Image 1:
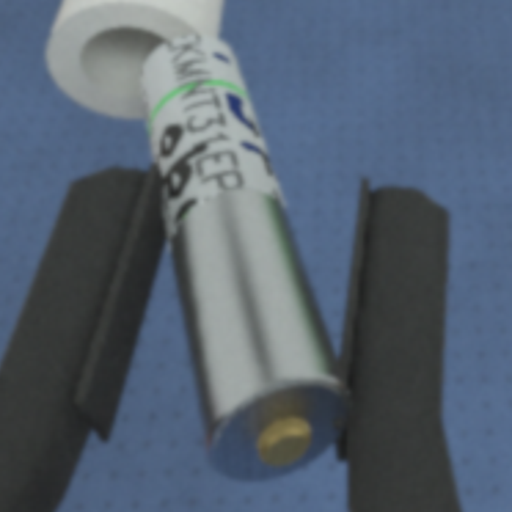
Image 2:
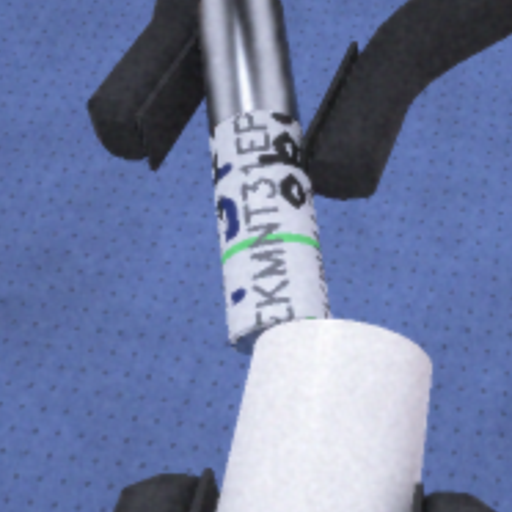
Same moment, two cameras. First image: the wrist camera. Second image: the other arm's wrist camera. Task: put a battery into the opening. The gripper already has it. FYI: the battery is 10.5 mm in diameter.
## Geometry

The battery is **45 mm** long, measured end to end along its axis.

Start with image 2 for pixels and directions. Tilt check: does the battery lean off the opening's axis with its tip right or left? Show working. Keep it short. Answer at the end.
Tip at [282, 339]
30 mm back along its center line: [252, 101]
If it were straight, that would be at [329, 119]
The difference has a component of 78.1 px left
At about 8.5 px/mm, that's 78.1 / 8.5 = 9.2 mm
Its rear end leans asin(9.2 / 30) = 18° that way, so its tip points right
=> Right
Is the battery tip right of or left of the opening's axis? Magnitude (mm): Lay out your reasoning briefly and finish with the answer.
Tip at [282, 339], opening at [344, 361]
Gap along the axis ≈ 1.9 mm
Pushed straight in, it lands at [279, 356]
Its miss has a component of 64.7 px left
Scale that way ≈ 9.95 px/mm
Offset = 64.7 / 9.95 = 6.5 mm
=> 6.5 mm left
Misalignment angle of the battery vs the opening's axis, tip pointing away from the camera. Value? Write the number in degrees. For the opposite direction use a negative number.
5
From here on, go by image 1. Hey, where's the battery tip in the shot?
[188, 73]
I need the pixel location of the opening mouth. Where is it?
[130, 63]
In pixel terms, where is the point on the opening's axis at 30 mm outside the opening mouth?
[66, 314]
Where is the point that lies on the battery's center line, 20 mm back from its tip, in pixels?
[221, 197]
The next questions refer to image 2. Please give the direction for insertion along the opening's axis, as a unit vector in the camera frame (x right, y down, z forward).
[-0.06, 0.81, -0.59]
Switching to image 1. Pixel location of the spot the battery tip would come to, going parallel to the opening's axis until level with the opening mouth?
[190, 61]
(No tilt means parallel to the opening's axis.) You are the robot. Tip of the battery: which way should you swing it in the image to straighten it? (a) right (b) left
a
